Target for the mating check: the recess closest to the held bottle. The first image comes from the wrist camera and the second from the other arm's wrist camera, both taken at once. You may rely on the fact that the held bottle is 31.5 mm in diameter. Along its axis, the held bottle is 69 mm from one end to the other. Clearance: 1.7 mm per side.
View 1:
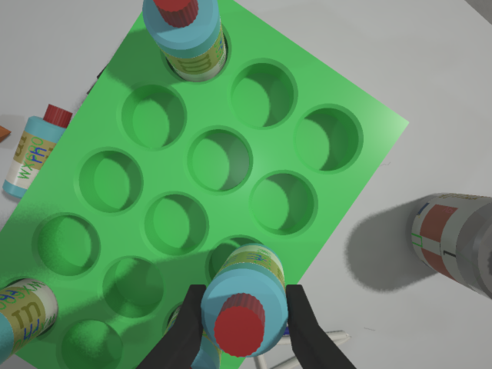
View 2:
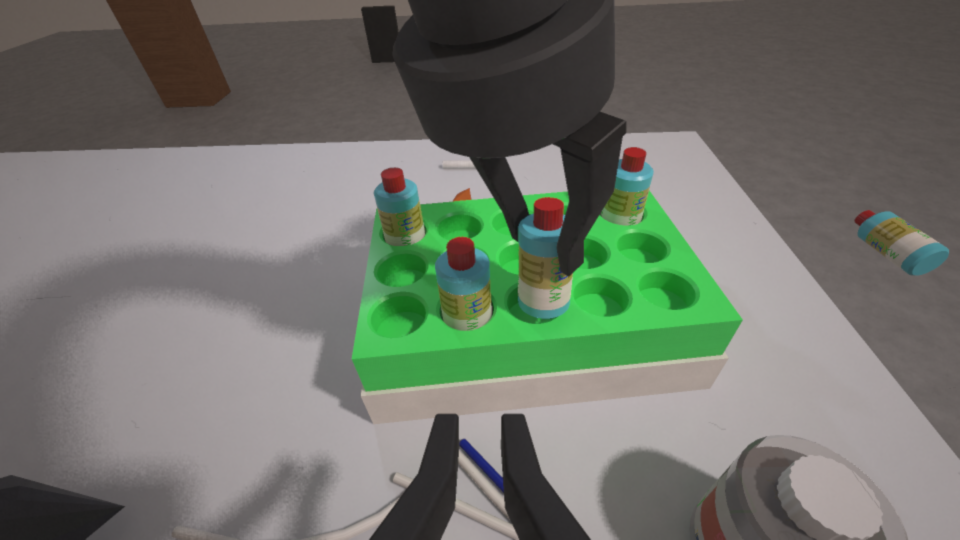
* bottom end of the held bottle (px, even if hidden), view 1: (254, 271)
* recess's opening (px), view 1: (239, 269)
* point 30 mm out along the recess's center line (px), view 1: (237, 291)
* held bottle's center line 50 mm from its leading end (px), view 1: (244, 307)
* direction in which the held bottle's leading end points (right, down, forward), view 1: [0.10, 0.03, 0.99]
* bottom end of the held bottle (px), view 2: (543, 303)
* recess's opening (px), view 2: (534, 300)
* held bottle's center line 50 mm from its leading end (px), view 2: (547, 234)
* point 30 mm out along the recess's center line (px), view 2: (536, 265)
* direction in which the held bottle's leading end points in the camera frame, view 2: [0.05, 0.81, 0.59]
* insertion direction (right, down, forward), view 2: [0.04, 0.73, 0.68]
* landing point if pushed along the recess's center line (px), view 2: (543, 307)
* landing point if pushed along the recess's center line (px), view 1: (253, 269)
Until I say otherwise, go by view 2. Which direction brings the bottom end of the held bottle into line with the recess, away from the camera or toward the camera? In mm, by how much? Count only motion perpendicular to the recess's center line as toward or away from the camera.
away, 5.5 mm
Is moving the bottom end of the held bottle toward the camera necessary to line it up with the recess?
no
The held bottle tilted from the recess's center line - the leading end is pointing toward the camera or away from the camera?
toward
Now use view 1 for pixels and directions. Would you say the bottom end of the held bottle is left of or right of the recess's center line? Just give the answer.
right
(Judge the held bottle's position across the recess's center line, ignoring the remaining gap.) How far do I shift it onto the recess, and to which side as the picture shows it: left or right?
8.1 mm to the left
